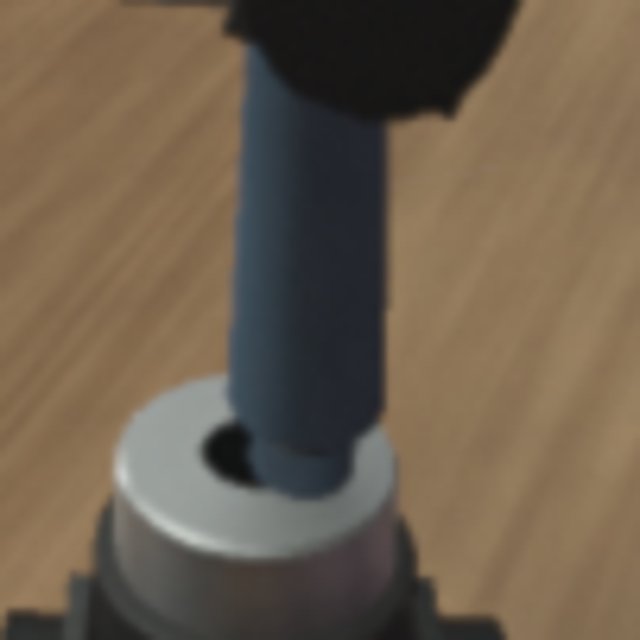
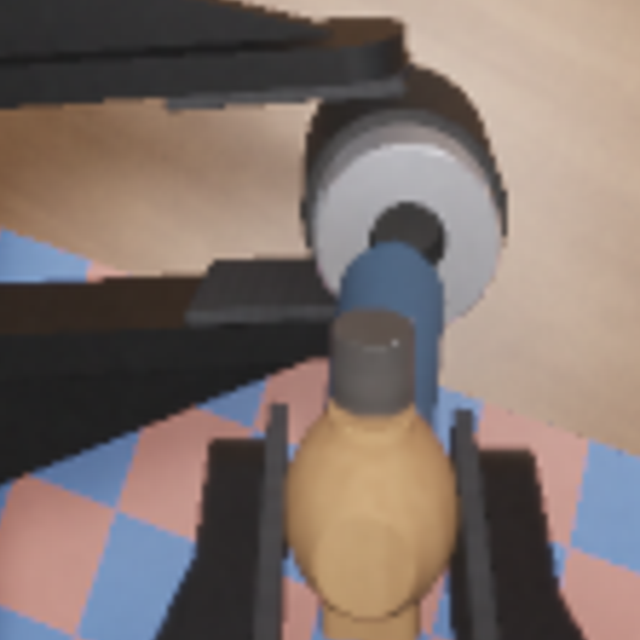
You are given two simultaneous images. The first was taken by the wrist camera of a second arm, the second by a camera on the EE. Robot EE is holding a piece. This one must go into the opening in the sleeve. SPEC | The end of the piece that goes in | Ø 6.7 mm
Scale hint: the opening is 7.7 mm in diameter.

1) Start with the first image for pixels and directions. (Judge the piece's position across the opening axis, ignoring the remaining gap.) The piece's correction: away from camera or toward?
Away from the camera.
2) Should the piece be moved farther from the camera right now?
Yes
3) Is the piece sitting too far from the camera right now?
No
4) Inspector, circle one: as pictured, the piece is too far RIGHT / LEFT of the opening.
Right
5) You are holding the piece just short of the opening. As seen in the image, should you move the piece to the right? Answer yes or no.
No
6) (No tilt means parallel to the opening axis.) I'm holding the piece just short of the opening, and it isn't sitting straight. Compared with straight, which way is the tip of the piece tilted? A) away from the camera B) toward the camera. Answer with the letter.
A
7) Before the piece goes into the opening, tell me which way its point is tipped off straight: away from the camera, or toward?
Away
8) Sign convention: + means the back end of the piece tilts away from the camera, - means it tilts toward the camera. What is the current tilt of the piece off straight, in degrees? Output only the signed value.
-5
